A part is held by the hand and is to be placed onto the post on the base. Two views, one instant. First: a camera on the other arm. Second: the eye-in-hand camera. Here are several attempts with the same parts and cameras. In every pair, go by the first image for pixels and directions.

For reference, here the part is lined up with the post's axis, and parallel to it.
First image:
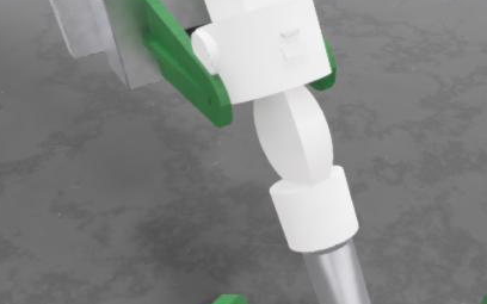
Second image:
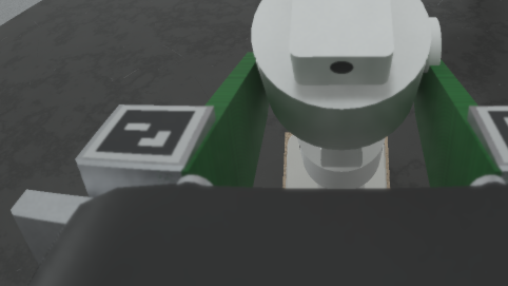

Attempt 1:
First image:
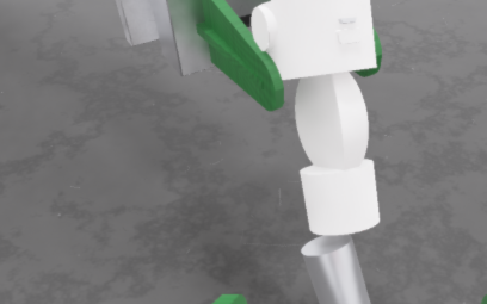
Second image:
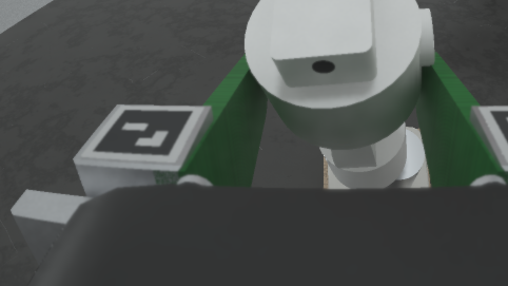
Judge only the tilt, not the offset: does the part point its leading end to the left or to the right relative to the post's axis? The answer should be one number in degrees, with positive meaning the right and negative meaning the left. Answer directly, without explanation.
-8
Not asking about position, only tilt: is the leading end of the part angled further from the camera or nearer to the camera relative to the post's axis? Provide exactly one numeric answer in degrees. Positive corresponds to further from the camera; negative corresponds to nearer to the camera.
-3
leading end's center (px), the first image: [344, 224]

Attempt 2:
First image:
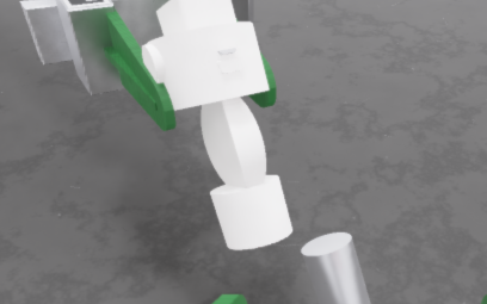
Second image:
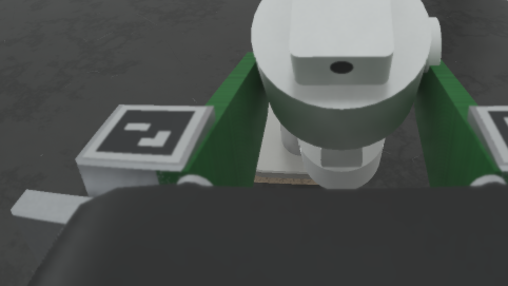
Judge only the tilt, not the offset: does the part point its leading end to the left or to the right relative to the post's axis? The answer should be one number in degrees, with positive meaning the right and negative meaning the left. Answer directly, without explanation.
-4
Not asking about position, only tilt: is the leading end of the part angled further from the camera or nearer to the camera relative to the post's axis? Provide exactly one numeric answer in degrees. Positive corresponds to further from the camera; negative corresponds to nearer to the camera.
-3
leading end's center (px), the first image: [260, 238]
